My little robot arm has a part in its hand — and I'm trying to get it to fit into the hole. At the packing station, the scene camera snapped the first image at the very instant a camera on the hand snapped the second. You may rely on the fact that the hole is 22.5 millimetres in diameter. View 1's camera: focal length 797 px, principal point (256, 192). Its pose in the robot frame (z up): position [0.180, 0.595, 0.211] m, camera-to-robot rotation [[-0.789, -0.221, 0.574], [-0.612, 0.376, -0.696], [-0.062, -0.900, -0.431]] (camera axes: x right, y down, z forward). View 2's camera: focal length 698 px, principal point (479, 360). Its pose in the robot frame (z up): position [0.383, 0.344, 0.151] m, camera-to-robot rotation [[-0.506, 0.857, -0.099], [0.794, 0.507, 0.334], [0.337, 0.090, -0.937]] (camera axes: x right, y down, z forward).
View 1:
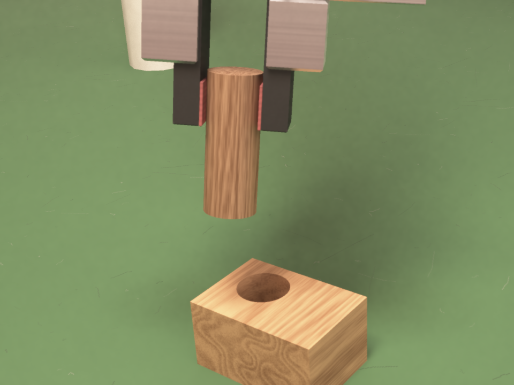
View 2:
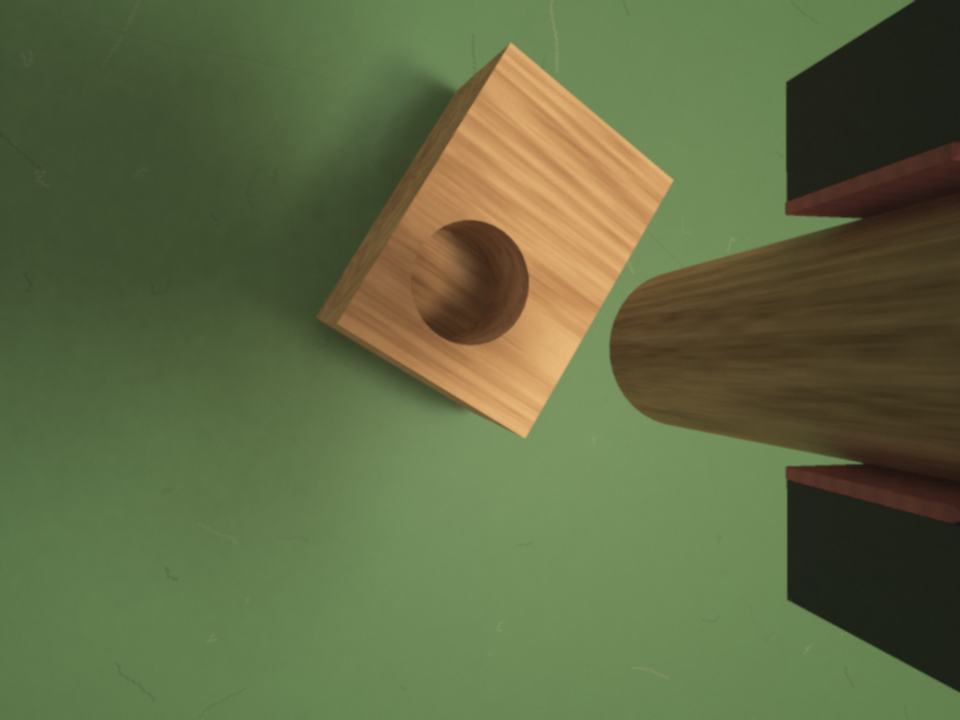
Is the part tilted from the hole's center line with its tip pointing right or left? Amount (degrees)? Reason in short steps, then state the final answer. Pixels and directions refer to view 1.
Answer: Tip at (229, 210)
50 mm back along its center line: (235, 79)
If it were straight, that would be at (218, 83)
The difference has a component of 16.3 px right
At about 2.81 px/mm, that's 16.3 / 2.81 = 5.8 mm
Its tail end leans asin(5.8 / 50) = 7° that way, so its tip points left
Answer: left, 7 degrees
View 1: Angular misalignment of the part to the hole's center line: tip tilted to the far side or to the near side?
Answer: near side
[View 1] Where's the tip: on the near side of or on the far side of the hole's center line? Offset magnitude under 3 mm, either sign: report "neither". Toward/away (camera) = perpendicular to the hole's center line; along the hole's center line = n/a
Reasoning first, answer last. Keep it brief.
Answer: View 1: tip at (229, 210), hole at (263, 287)
View 2: tip at (682, 348), hole at (471, 283)
Let g be the gap along the axis, d the offset away from view 1's camera, and s the offset to the right in view 1
s ≈ -10.9 mm
In view 1 it looks 29.8 mm out along the axis: 0.84 g + 0.54 d + 0.01 s = 29.8
In view 2 it looks 27.0 mm out along the axis: 0.33 g - 0.94 d - 0.09 s = 27.0
Solving: g = 43.6 mm, d = -12.4 mm
Answer: near side
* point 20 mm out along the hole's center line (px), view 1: (260, 245)
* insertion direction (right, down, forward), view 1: [0.06, 0.90, 0.43]
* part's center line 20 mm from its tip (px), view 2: (776, 345)
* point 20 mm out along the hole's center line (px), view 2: (514, 281)
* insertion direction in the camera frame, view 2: [-0.34, -0.09, 0.94]
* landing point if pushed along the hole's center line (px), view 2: (542, 331)
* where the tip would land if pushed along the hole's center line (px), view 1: (238, 306)
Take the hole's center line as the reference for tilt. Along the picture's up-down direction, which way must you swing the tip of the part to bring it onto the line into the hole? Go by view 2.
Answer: Upward
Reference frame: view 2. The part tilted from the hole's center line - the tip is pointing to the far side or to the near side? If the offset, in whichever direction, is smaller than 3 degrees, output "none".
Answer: far side
